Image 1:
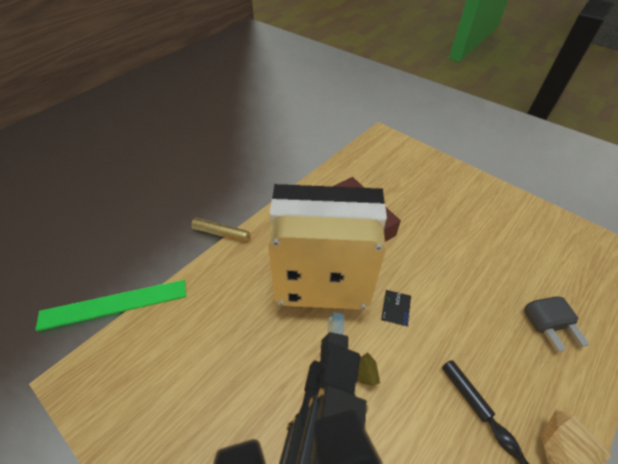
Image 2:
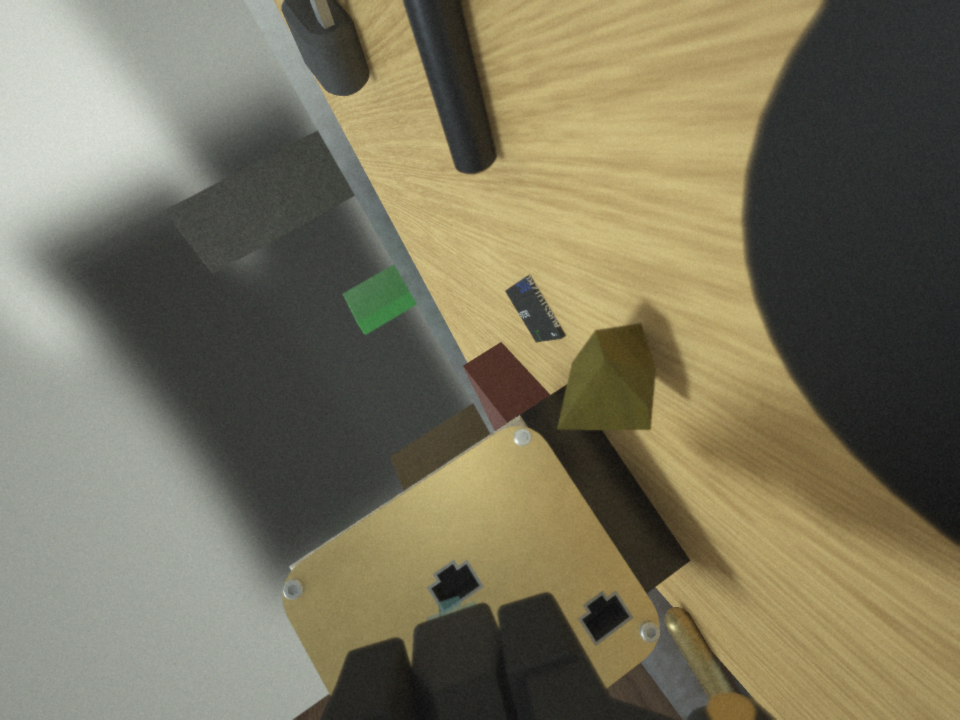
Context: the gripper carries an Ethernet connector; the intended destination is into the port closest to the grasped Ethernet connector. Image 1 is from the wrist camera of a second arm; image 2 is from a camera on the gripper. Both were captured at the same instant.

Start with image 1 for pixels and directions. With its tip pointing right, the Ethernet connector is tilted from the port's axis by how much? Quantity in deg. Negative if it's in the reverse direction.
2.1

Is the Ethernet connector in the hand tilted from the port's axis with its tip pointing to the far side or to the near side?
near side

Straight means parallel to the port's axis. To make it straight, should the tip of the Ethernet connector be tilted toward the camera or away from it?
The tip should be tilted 3.1° away from the camera.

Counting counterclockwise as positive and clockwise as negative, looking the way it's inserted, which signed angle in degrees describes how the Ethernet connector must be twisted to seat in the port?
17.2°

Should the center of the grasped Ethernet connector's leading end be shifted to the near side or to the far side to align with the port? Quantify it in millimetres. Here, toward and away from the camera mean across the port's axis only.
0 mm
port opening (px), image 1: [335, 277]
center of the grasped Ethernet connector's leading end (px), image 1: [335, 316]
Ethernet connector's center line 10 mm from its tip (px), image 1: [334, 330]
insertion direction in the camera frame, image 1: [0.05, -0.77, 0.64]
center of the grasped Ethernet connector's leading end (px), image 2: [454, 623]
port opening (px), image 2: [455, 587]
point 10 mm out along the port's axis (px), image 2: [455, 596]
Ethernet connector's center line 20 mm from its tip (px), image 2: [461, 658]
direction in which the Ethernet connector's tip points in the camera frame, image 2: [-0.11, 0.19, 0.98]
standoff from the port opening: 31 mm
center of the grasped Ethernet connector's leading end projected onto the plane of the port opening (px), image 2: [455, 587]
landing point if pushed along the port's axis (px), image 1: [335, 277]
